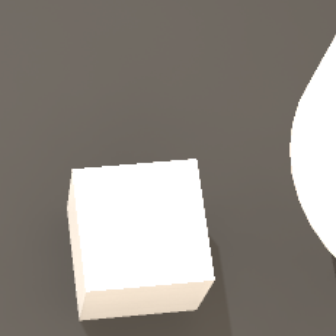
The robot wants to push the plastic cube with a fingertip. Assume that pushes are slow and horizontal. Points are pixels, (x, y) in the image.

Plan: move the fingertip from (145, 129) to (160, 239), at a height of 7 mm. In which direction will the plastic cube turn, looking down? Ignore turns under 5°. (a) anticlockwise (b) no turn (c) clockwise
c
